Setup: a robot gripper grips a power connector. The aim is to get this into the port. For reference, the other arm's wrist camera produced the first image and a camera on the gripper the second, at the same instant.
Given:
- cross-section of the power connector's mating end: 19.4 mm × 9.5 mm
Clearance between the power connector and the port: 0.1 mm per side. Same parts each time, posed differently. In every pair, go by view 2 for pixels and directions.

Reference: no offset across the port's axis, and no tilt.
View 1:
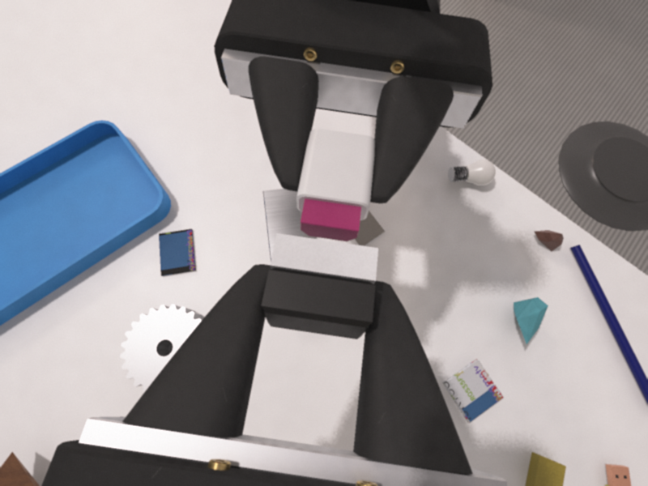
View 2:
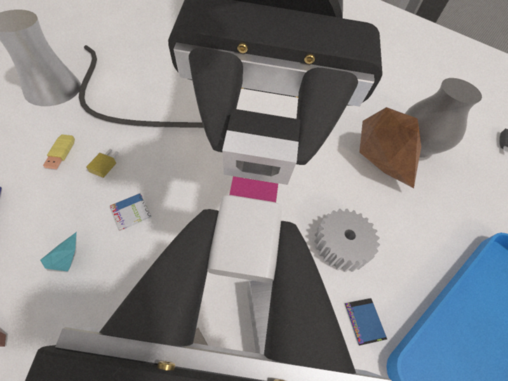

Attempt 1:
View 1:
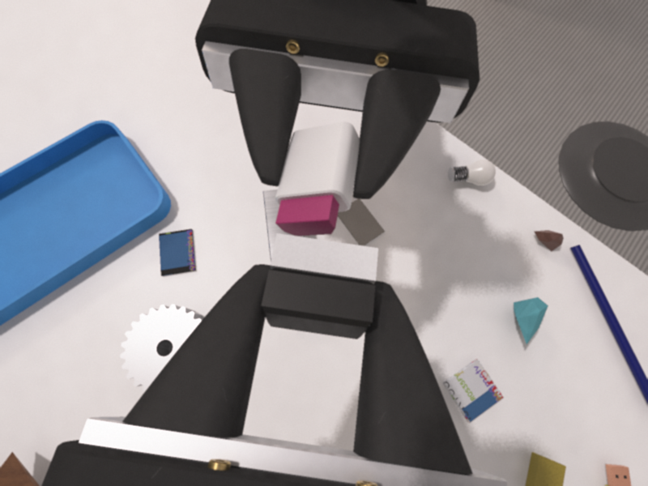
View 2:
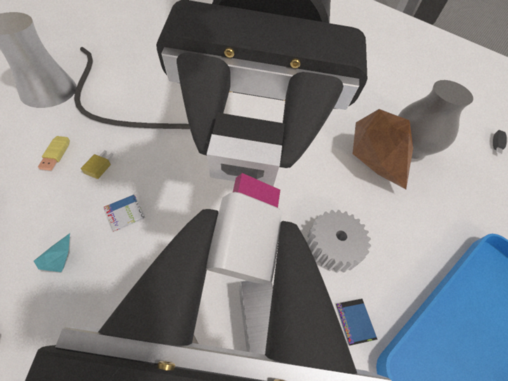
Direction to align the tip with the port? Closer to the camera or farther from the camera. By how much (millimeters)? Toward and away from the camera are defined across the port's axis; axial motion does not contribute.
3 mm farther

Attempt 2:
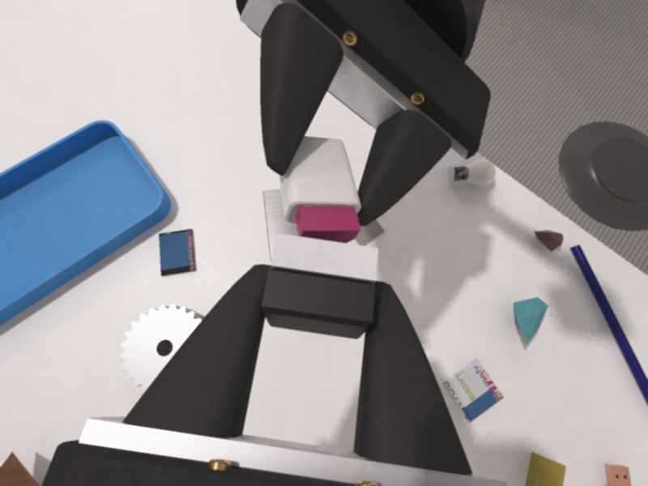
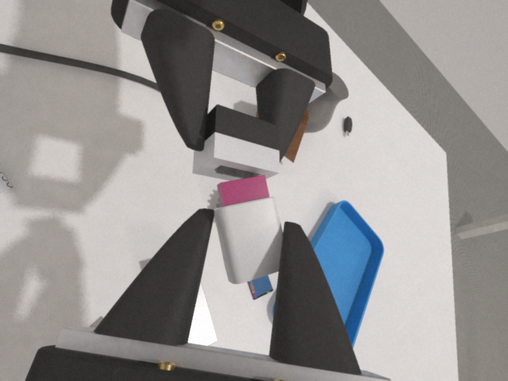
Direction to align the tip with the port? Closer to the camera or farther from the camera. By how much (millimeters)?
3 mm farther

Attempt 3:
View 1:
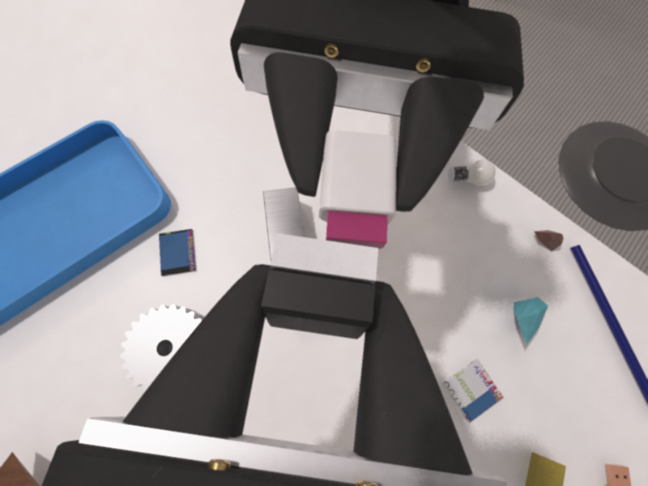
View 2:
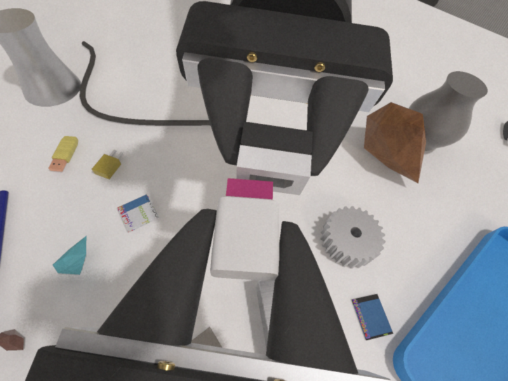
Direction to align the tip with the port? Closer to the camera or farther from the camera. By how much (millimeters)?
2 mm farther

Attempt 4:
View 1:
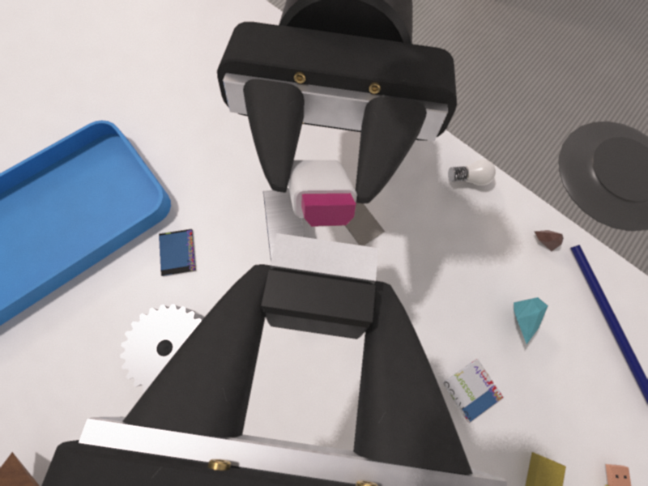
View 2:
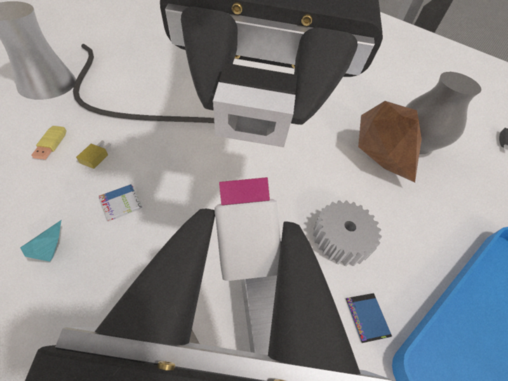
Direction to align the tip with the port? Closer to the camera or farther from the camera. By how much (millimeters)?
10 mm closer

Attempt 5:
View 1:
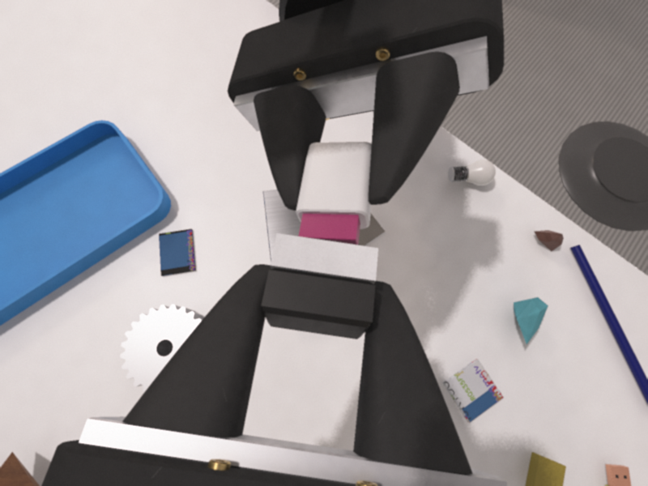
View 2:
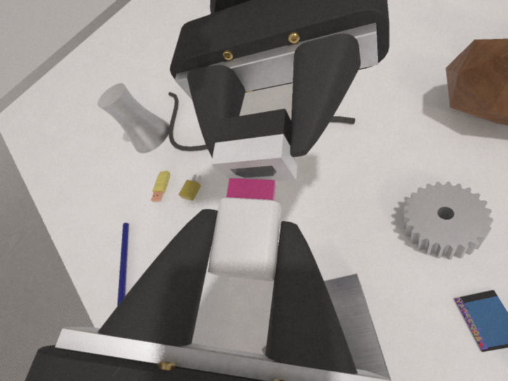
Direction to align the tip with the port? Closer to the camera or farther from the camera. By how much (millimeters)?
2 mm closer
